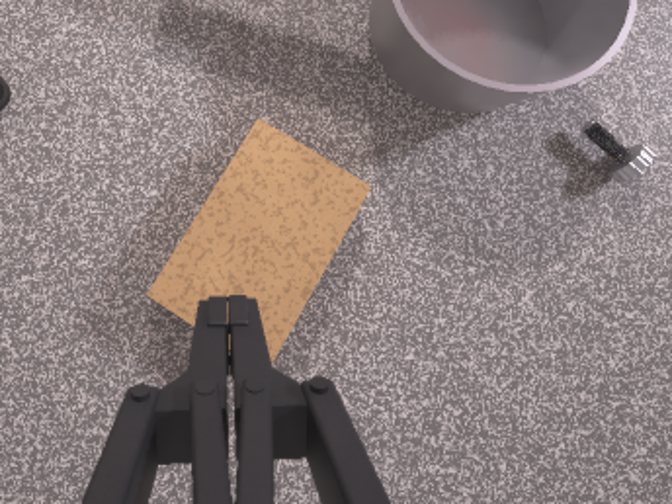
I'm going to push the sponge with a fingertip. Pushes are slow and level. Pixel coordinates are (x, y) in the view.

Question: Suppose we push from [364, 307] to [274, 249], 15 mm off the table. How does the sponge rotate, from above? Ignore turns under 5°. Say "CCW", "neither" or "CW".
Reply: neither
